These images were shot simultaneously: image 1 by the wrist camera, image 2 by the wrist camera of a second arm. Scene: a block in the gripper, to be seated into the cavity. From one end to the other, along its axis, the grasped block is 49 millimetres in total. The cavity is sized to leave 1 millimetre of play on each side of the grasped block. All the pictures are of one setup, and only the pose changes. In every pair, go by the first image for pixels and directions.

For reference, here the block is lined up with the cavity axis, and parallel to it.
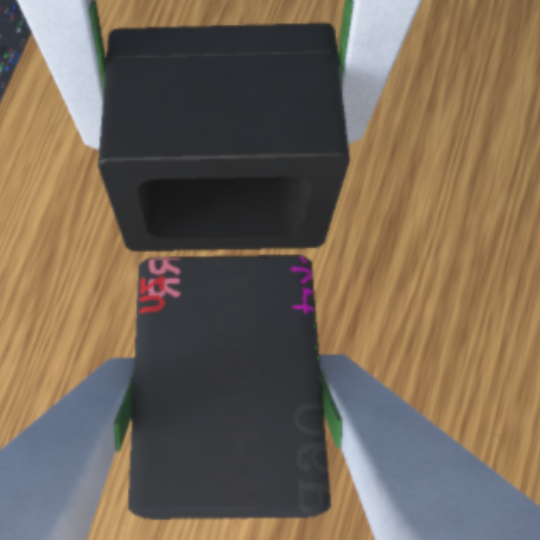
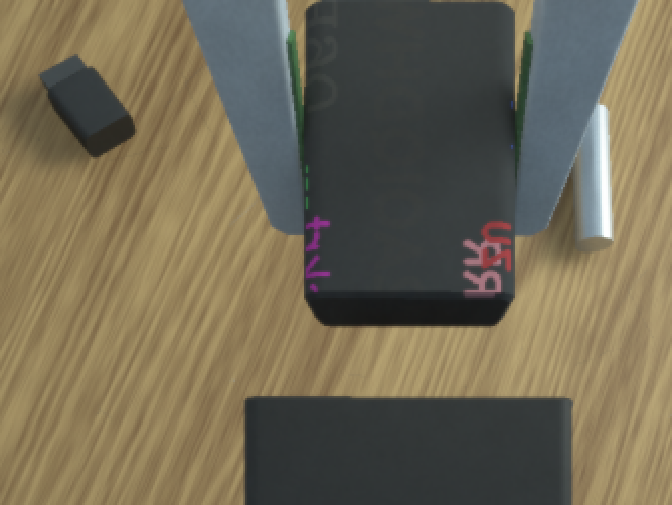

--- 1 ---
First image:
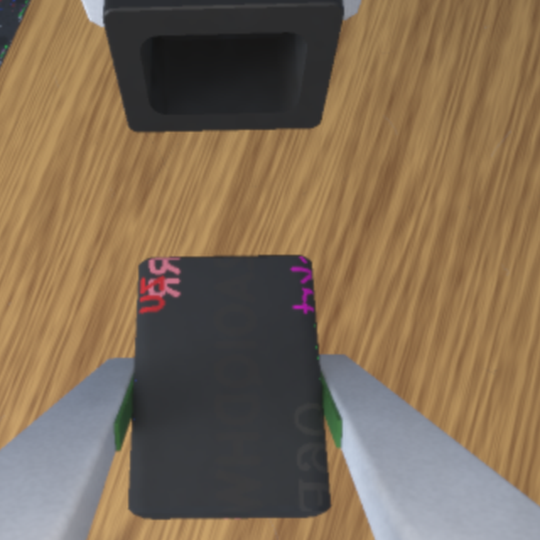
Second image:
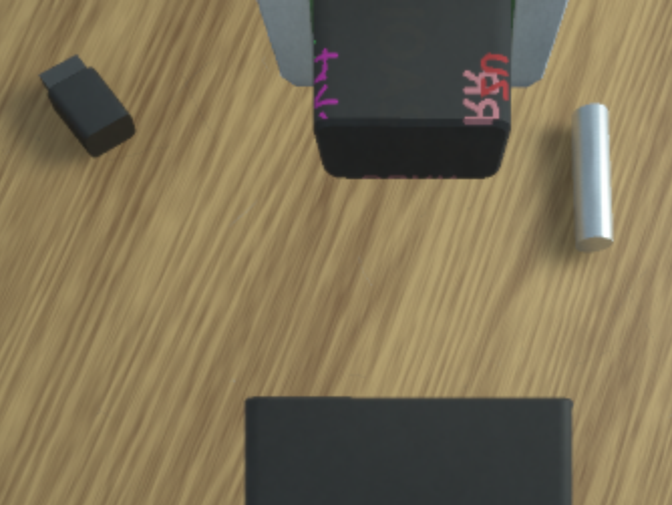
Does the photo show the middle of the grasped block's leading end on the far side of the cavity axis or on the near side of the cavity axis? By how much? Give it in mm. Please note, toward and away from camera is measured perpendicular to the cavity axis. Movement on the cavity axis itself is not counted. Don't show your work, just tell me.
7 mm to the far side
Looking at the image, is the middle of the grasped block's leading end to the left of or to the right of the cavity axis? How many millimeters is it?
0 mm
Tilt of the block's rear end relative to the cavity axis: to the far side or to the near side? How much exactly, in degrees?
0.0°
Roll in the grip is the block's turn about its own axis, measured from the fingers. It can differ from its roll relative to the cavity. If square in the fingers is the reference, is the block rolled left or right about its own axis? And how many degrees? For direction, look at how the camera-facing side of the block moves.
0.0°
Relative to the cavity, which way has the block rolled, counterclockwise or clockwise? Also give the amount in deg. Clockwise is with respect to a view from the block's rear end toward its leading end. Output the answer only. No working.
0.0°
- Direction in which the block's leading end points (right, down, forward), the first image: [-0.01, -0.93, 0.36]

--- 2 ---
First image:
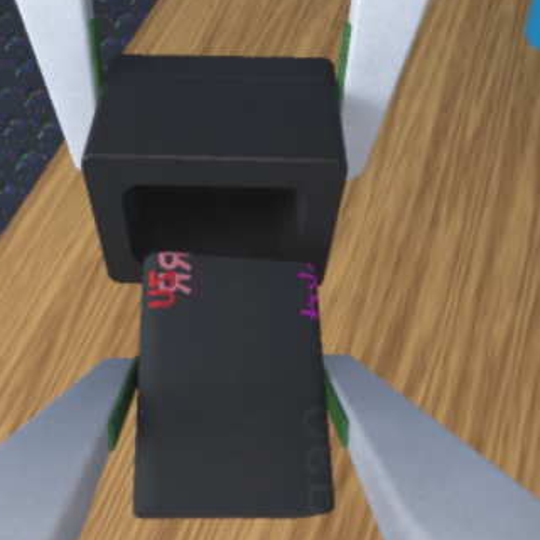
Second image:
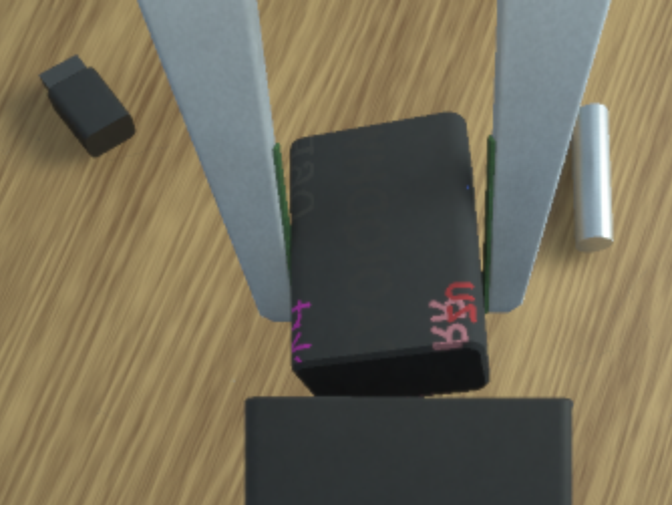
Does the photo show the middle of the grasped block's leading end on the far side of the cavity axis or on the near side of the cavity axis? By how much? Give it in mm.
8 mm to the far side
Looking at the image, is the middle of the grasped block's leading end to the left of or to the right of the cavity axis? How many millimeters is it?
3 mm right
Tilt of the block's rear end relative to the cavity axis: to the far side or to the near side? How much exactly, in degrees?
13.9° to the far side
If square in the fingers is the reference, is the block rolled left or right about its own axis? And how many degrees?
10.6° right
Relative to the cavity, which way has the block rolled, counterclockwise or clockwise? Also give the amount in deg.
10.0° clockwise
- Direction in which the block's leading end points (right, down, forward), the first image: [-0.01, -0.93, 0.36]

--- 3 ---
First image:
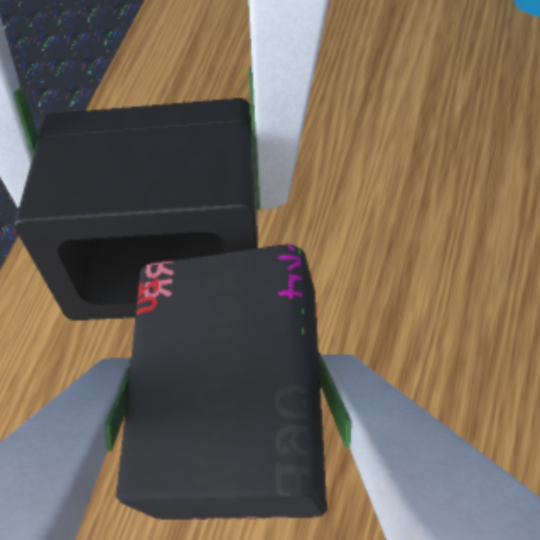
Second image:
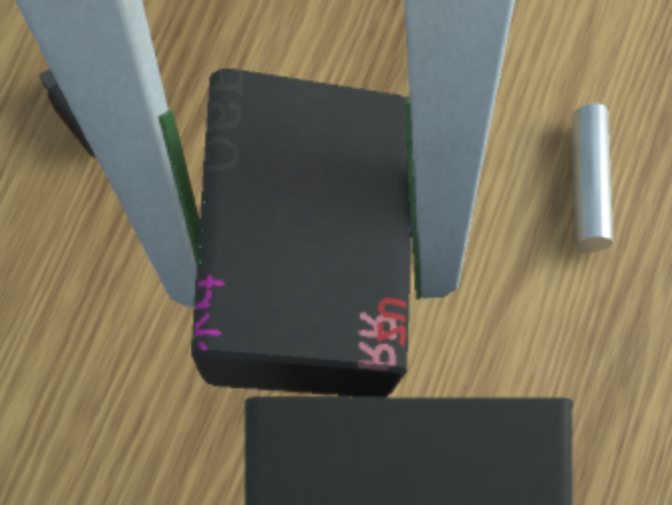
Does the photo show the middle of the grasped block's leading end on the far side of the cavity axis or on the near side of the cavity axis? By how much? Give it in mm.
5 mm to the near side
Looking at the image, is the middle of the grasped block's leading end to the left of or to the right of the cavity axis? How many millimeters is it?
19 mm right
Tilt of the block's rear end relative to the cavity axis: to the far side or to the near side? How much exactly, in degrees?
5.9° to the far side
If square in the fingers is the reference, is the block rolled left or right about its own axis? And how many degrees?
15.2° left
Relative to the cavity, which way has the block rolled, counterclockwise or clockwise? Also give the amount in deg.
10.5° counterclockwise
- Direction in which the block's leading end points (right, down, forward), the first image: [0.03, -0.89, 0.46]

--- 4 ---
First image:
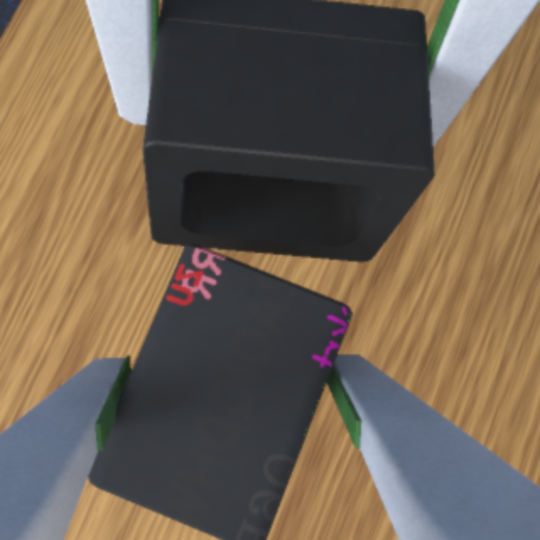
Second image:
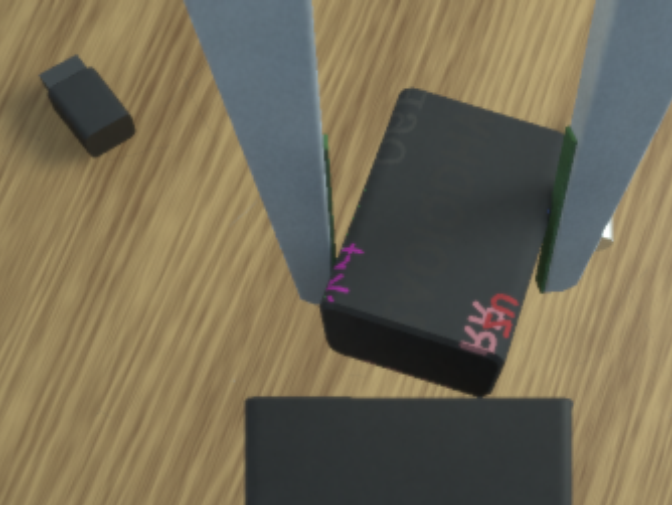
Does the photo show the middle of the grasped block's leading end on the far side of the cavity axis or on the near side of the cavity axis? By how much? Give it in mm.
9 mm to the far side
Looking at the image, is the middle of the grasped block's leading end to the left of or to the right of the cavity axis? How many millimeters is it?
1 mm left
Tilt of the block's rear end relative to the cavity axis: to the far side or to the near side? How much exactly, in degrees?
10.0° to the far side
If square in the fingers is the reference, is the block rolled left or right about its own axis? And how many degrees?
1.9° right
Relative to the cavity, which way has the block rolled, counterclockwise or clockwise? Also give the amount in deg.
0.2° counterclockwise
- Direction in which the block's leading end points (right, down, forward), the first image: [0.38, -0.92, 0.11]

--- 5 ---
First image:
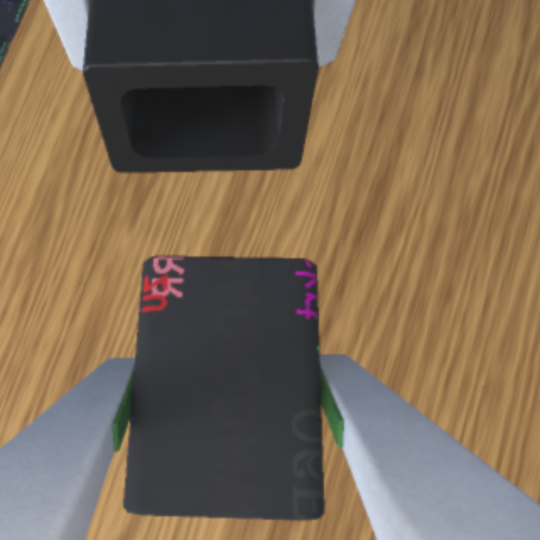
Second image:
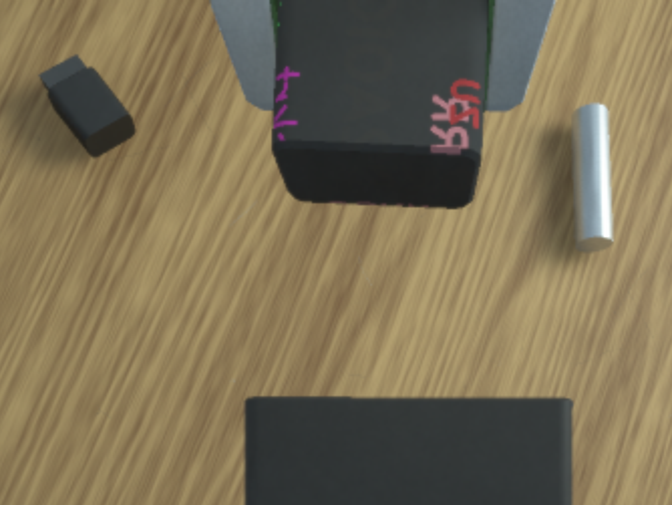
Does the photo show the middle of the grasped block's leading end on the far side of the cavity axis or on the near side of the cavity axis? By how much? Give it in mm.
0 mm
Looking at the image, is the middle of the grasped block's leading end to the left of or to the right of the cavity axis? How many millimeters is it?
6 mm right
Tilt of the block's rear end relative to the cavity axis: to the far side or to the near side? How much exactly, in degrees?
1.3° to the far side
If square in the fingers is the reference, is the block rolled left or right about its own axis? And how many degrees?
0.0°
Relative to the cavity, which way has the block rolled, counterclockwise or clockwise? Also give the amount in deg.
0.0°
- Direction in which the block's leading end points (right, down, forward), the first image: [0.03, -0.94, 0.33]
